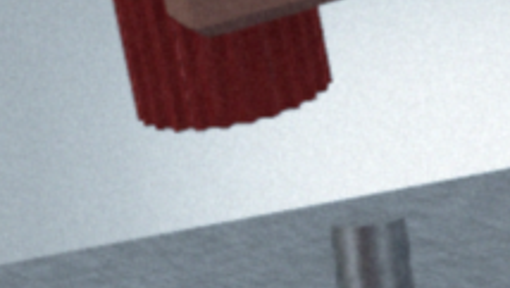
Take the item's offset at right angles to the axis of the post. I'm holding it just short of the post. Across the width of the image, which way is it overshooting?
To the left.
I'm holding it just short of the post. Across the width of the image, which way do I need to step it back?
To the right.
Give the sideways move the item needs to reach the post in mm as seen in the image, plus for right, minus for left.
+11.0 mm
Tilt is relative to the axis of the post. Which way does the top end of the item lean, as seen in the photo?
Left
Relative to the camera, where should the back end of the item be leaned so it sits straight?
Away from the camera
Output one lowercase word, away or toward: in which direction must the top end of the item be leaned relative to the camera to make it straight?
away
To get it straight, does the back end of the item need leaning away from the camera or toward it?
Away from the camera
